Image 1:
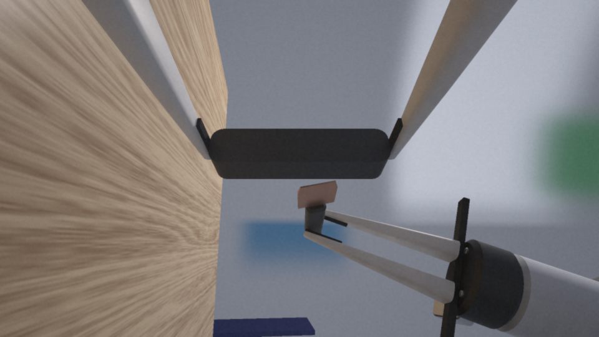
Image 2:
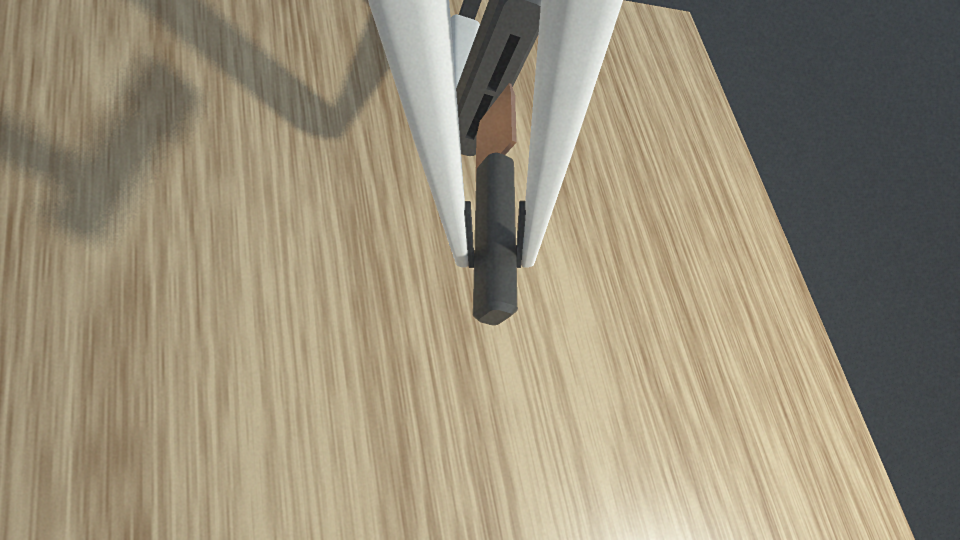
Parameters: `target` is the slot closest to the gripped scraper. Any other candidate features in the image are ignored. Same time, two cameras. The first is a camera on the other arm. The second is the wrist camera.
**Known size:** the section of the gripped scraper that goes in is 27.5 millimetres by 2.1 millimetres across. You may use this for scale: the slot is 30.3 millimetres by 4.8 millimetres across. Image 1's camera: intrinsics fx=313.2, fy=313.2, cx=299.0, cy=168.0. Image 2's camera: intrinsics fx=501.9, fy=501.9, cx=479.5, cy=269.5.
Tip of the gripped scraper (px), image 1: (318, 184)
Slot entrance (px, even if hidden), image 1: (324, 163)
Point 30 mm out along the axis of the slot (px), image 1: (321, 185)
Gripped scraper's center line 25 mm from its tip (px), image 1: (316, 199)
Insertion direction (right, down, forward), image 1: [0.00, -0.49, -0.87]
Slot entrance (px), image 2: (502, 64)
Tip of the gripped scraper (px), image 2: (495, 103)
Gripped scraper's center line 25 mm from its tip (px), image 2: (494, 146)
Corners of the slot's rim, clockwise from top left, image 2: (510, 33), (520, 37), (495, 91), (486, 89)
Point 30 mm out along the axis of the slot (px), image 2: (503, 111)
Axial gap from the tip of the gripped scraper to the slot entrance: 22.8 mm
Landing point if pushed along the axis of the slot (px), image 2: (495, 68)
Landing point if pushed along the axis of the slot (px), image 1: (320, 167)
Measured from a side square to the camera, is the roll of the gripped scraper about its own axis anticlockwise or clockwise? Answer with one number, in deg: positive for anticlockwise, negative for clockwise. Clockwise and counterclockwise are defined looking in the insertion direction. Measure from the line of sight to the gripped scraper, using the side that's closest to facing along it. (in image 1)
-19
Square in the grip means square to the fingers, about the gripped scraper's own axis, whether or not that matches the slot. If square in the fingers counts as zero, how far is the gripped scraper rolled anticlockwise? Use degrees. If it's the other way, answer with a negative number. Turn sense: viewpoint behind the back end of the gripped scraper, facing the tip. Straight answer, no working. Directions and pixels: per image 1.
-32
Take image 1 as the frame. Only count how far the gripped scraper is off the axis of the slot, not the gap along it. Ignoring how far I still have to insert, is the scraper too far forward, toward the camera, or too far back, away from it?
It's too far forward.
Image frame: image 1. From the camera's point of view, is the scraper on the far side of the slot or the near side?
The near side
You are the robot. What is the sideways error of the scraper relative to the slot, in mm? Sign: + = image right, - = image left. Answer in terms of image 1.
-2.5 mm
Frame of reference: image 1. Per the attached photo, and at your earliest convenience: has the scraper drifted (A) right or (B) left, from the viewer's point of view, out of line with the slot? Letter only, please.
B
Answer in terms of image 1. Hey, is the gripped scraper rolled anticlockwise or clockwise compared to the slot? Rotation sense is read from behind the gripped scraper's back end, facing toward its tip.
Clockwise
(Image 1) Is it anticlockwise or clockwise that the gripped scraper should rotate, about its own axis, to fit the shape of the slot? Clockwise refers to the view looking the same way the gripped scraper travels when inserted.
Anticlockwise
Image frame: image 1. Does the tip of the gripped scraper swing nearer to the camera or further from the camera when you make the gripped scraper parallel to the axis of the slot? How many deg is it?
0 degrees
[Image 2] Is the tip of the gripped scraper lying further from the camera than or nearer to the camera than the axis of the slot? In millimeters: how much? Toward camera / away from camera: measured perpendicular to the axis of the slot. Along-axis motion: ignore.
1.8 mm further
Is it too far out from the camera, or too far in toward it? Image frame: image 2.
Too far out from the camera, 1.8 mm.
